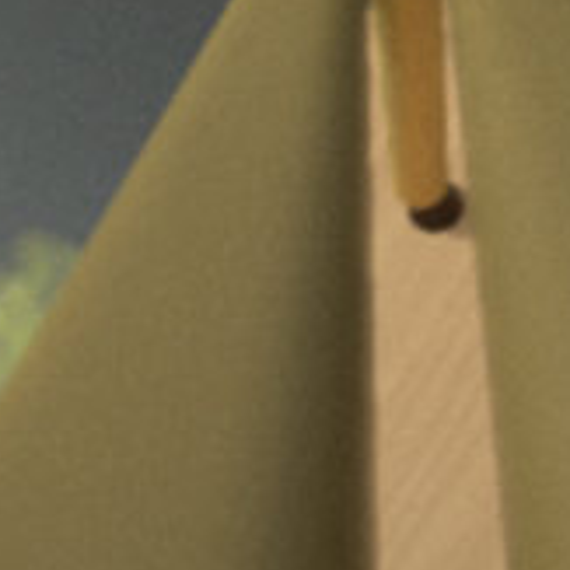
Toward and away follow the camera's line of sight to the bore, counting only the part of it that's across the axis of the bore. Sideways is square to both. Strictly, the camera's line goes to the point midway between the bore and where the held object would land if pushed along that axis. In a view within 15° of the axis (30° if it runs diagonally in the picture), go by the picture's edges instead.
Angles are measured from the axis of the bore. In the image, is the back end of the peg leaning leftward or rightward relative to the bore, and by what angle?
Rightward, 9.6°

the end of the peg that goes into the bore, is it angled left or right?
left
